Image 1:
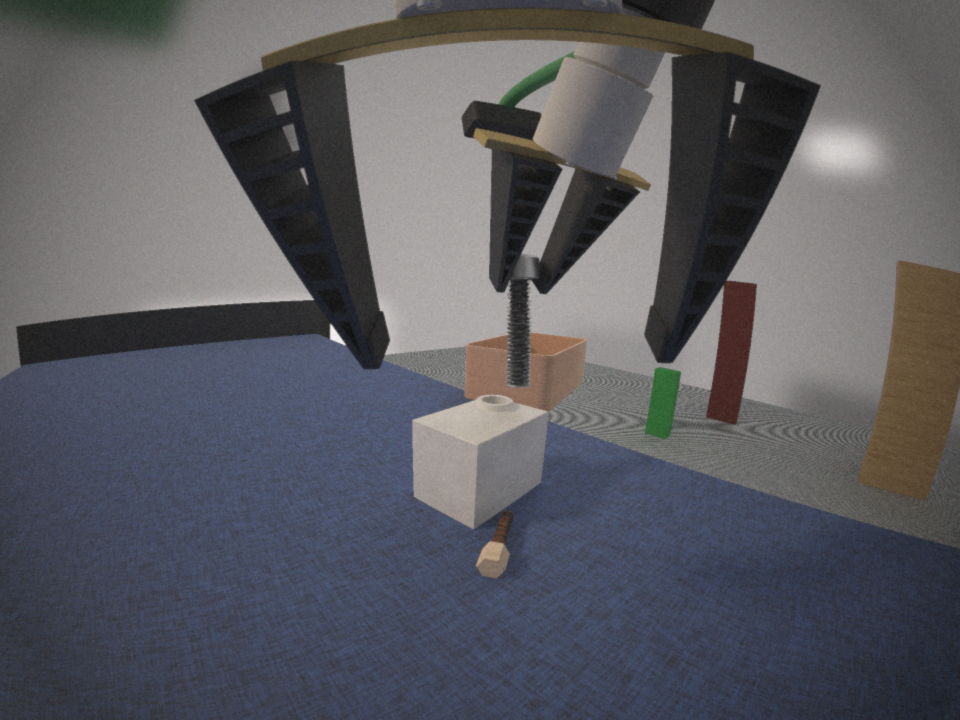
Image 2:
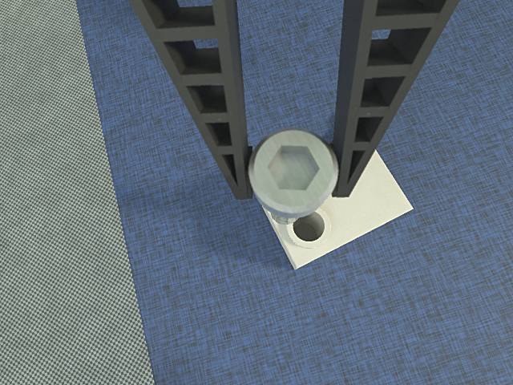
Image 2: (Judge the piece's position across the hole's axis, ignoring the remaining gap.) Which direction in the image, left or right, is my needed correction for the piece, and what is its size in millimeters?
Right, 15.4 mm

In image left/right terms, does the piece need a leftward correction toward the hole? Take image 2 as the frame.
No

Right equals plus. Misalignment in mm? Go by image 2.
-15.4 mm

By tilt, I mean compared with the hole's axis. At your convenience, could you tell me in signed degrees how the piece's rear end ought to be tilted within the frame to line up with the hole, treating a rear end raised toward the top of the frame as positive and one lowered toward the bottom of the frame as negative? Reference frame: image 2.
+3°

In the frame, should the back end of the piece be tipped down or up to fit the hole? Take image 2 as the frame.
up

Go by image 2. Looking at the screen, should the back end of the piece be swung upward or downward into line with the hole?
upward

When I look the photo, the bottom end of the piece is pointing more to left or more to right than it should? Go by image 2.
left

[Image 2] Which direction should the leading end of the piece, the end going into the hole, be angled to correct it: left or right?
right

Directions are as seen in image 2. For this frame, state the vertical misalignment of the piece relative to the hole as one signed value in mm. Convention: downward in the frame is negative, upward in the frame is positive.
+8.5 mm

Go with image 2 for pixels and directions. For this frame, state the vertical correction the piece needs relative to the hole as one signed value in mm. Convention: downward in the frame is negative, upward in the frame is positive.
-8.5 mm

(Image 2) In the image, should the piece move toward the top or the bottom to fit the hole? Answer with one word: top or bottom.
bottom
